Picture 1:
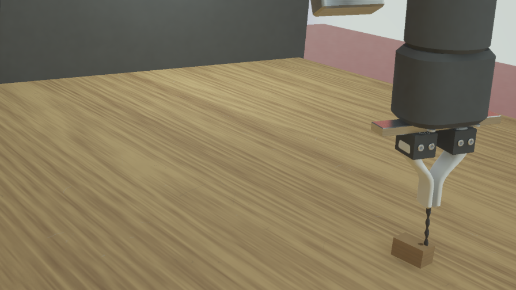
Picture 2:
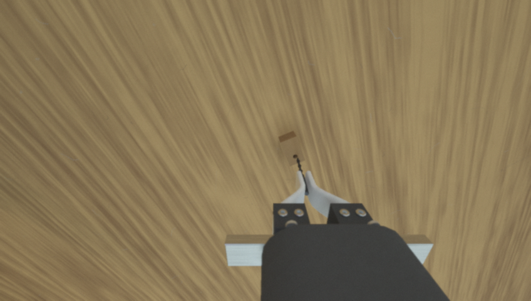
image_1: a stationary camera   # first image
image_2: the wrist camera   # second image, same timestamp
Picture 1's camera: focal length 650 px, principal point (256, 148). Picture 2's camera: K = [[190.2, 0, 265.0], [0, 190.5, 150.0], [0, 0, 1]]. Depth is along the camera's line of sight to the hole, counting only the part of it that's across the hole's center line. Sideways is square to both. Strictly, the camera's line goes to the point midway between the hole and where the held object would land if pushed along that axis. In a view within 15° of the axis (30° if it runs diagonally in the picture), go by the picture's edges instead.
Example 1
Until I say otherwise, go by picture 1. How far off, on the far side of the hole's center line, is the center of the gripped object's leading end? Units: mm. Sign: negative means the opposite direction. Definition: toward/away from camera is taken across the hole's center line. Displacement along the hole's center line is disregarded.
-0.4

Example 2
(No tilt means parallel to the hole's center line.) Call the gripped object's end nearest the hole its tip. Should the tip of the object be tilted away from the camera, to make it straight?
No
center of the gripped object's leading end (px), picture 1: (425, 245)
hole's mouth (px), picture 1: (420, 244)
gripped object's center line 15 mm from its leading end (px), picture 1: (427, 226)
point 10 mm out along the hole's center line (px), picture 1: (422, 231)
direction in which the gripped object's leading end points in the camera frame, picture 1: [0.02, 0.93, 0.35]
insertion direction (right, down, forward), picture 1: [-0.07, 0.94, 0.32]
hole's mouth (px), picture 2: (295, 156)
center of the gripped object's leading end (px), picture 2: (298, 159)
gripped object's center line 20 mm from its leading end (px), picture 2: (300, 170)
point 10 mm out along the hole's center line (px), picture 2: (297, 161)
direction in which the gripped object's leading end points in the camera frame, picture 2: [0.04, -0.43, 0.90]
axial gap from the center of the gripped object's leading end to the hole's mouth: 0.2 mm
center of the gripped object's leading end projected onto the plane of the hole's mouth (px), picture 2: (298, 159)
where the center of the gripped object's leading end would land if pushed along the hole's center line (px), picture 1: (425, 245)

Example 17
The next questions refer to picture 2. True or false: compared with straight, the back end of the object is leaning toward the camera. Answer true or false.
true
